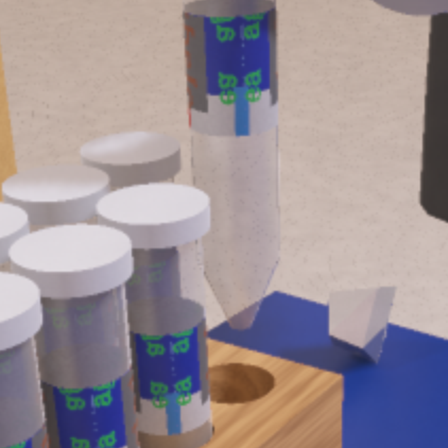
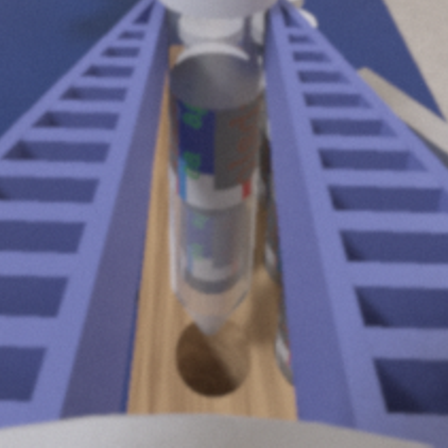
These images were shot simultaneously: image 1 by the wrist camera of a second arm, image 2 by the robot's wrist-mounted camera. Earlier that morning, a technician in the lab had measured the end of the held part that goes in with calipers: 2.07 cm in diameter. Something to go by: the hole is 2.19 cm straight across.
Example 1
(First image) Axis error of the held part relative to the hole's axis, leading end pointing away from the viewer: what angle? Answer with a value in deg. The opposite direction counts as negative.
0.1
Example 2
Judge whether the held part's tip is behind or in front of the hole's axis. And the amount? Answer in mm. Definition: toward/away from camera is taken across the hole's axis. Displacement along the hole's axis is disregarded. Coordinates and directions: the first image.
Behind, 1.3 mm
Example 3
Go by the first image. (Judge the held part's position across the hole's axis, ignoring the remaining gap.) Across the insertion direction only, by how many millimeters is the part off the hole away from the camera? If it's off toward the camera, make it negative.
+1.3 mm
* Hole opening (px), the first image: (233, 383)
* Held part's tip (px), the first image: (240, 325)
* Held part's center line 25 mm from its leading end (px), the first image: (237, 233)
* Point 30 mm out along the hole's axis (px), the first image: (229, 277)
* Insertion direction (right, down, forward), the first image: [0.04, 0.85, 0.52]
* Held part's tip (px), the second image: (209, 324)
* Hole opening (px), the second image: (213, 353)
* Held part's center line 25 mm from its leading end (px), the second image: (211, 257)
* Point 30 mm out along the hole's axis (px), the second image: (215, 278)
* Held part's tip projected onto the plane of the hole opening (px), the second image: (209, 363)
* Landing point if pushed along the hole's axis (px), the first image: (242, 380)
